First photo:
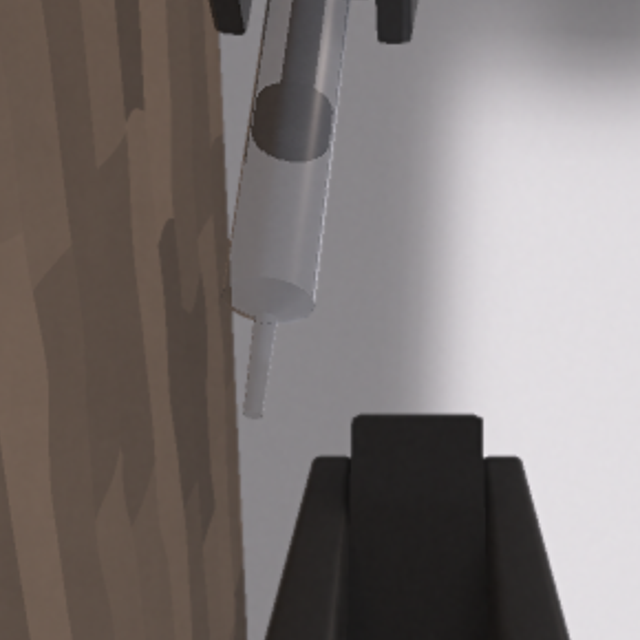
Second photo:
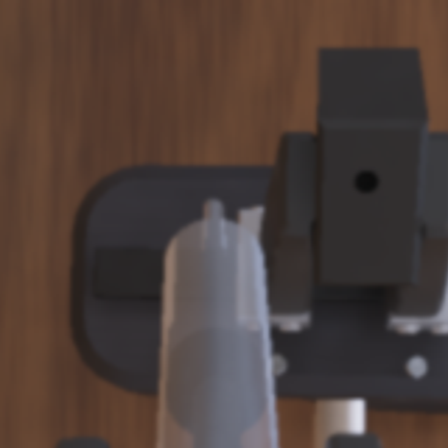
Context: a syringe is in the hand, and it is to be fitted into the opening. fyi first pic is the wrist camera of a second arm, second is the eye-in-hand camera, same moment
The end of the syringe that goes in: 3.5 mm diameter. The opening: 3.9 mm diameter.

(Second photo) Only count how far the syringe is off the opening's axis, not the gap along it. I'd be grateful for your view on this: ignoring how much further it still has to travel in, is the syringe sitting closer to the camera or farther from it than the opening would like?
farther
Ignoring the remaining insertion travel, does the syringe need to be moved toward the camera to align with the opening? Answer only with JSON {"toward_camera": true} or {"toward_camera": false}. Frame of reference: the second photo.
{"toward_camera": true}
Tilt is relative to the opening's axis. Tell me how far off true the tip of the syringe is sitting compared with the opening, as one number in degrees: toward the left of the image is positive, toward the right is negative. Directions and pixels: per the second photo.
4.2°
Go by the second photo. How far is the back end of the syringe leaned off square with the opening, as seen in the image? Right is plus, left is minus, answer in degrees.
4.2°
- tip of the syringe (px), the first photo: [252, 415]
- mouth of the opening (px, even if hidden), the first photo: [412, 465]
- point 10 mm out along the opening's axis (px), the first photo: [412, 403]
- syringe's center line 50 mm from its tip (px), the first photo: [290, 138]
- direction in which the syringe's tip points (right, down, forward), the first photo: [-0.07, 0.93, -0.37]
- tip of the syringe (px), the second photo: [213, 208]
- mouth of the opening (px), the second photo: [366, 181]
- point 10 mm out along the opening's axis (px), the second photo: [367, 208]
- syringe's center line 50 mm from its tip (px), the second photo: [216, 370]
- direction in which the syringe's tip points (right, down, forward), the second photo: [0.00, -0.55, 0.84]
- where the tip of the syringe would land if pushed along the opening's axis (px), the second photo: [216, 188]
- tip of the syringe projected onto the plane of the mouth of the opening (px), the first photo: [250, 461]
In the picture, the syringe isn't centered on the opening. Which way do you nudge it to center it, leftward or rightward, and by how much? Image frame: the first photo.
Rightward, 23.8 mm
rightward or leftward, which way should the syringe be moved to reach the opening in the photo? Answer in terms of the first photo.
rightward
